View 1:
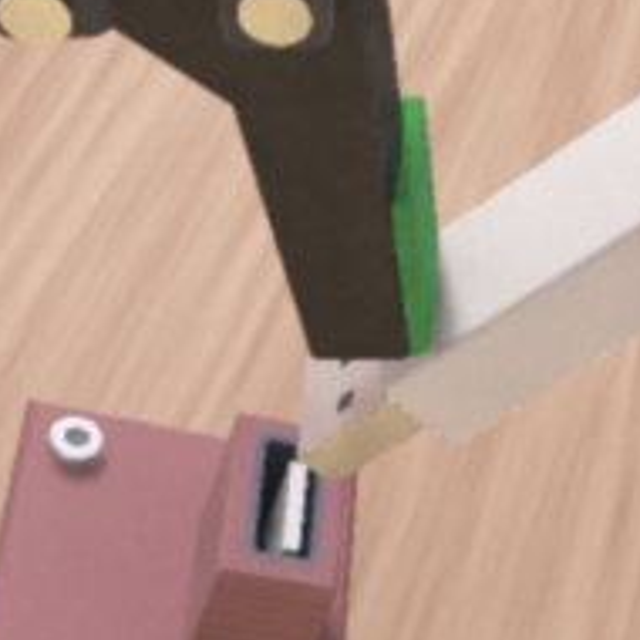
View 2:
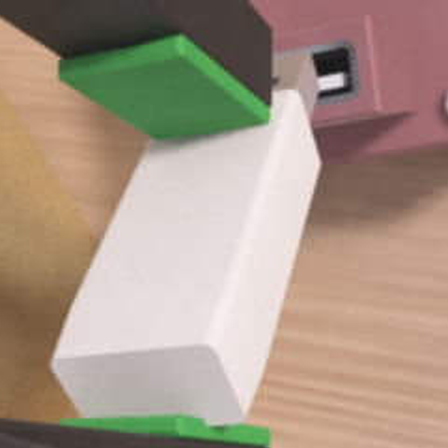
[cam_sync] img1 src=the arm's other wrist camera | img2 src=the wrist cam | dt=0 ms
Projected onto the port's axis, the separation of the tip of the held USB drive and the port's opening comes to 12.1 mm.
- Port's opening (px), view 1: (287, 498)
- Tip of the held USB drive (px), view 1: (319, 421)
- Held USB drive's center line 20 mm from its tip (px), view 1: (489, 312)
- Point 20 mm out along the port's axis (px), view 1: (341, 366)
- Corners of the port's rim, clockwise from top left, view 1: (265, 438), (319, 449), (309, 560), (253, 550)
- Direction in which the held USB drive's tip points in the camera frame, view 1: [-0.77, 0.46, 0.44]
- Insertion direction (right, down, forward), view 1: [-0.35, 0.60, 0.72]
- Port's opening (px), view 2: (301, 78)
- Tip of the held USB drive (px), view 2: (263, 78)
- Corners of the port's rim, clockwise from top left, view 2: (250, 66), (348, 45), (354, 92), (258, 110)
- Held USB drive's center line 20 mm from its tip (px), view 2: (224, 184)
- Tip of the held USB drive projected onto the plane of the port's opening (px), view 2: (301, 79)
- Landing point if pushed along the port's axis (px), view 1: (287, 498)
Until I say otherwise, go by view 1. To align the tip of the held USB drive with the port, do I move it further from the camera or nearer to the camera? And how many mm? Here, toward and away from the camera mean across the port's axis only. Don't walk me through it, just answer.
0.0 mm
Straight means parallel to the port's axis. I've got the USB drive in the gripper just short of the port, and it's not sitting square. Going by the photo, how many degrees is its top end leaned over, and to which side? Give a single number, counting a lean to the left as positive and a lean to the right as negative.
-28°
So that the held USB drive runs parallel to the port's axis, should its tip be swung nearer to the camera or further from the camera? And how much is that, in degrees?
Further, 11°
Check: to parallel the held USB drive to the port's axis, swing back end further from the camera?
No
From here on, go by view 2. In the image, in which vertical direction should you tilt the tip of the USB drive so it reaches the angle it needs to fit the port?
Down
